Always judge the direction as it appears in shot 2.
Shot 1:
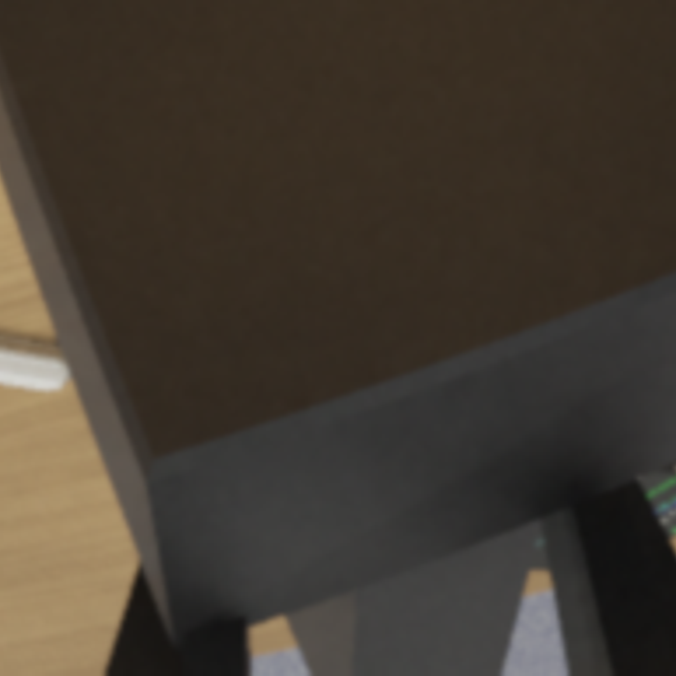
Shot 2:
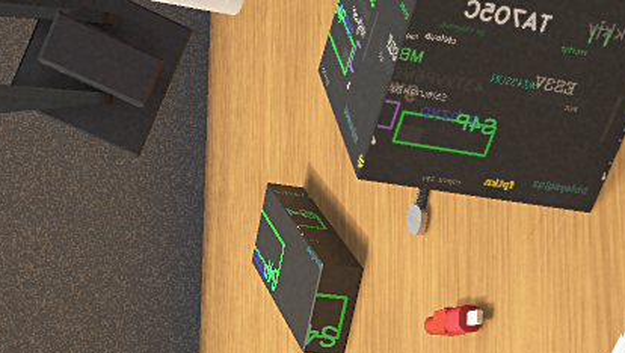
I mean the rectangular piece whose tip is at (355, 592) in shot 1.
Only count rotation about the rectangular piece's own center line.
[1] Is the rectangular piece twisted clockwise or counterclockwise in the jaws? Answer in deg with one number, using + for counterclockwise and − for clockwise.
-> -20

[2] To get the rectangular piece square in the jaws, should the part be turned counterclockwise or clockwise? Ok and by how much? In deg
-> counterclockwise, 20°
